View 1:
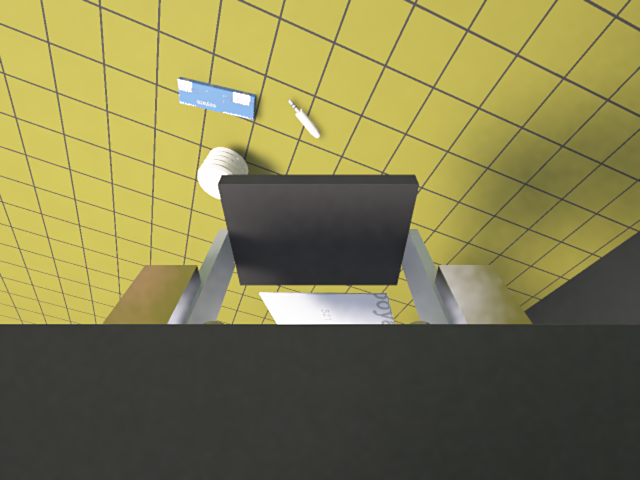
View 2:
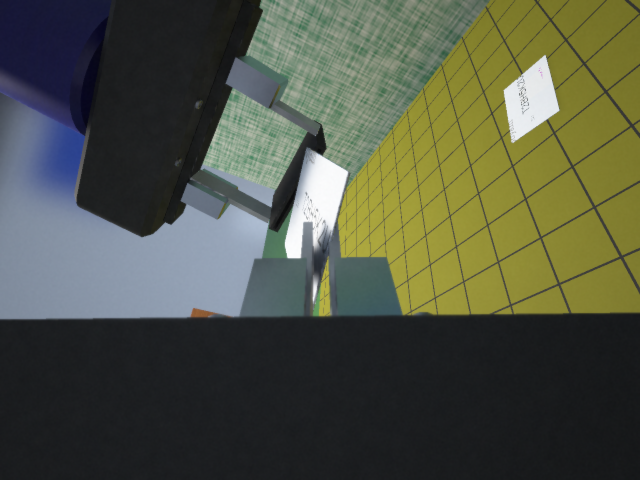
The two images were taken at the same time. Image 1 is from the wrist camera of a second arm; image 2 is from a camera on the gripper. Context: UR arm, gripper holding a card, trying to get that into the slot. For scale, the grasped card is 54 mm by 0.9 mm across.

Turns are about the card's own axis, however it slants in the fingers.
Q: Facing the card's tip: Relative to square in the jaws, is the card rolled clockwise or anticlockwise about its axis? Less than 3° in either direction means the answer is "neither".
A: anticlockwise
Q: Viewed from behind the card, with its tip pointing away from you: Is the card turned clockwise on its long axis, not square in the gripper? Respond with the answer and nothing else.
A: yes
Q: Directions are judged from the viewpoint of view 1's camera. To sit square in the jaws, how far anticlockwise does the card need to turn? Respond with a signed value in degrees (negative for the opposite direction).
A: -15
